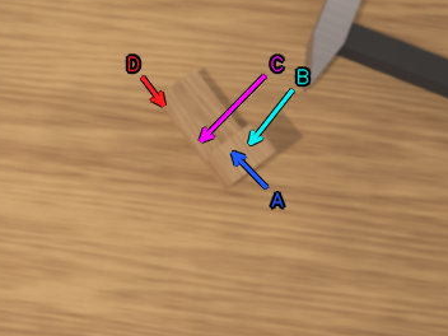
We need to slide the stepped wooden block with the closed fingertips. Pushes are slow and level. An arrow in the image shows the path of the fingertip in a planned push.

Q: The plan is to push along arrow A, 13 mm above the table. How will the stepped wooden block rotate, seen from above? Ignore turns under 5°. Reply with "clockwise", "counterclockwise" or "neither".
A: neither
